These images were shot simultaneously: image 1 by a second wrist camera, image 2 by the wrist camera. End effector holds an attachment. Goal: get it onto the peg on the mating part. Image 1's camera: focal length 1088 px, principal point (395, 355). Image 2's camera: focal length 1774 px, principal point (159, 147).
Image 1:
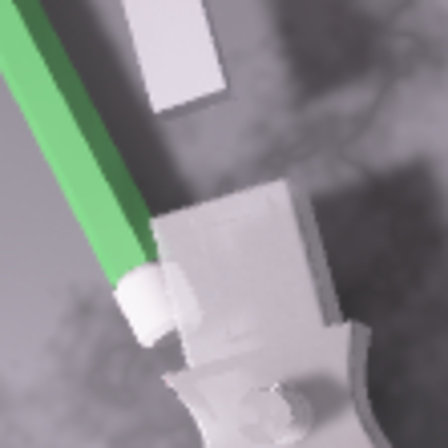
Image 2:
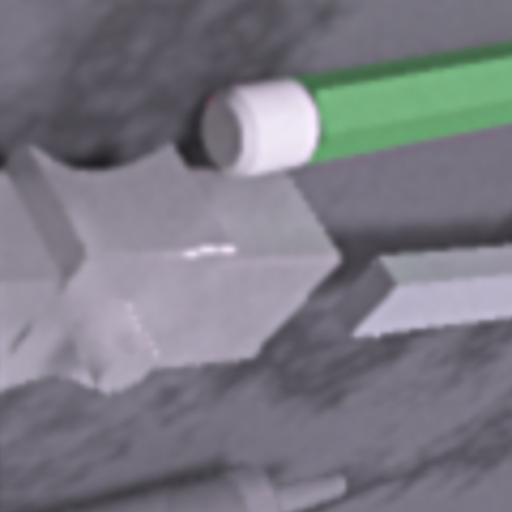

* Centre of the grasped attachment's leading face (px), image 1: (232, 207)
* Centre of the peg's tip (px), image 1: (194, 105)
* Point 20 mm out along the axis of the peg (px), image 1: (241, 270)
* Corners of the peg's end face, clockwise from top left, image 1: (153, 112), (225, 87), (235, 98), (165, 122)
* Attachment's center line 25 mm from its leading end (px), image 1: (286, 411)
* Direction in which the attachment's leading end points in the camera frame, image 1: [-0.26, -0.96, 0.09]
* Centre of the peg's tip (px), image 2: (364, 297)
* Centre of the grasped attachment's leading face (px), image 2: (266, 264)
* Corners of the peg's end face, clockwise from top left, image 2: (378, 256), (398, 286), (350, 337), (331, 307)
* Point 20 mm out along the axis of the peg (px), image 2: (228, 311)
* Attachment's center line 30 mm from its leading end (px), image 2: (37, 277)
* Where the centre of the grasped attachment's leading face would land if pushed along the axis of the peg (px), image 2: (340, 258)
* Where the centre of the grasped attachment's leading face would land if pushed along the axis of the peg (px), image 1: (206, 118)
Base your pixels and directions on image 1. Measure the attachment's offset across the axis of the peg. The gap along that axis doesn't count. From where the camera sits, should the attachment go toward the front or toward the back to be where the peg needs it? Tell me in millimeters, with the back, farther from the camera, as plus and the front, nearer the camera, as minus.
-5.0 mm
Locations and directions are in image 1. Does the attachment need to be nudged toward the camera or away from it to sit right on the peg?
Toward it
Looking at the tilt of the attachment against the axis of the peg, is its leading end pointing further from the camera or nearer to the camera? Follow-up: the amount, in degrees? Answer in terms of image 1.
Nearer, 1 deg
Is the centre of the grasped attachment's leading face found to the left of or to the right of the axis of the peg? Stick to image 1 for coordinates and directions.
Right
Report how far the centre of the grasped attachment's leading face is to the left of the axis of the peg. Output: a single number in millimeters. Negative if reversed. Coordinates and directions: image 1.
-0.9
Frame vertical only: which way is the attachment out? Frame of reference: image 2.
Toward the top
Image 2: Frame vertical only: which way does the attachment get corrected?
Toward the bottom
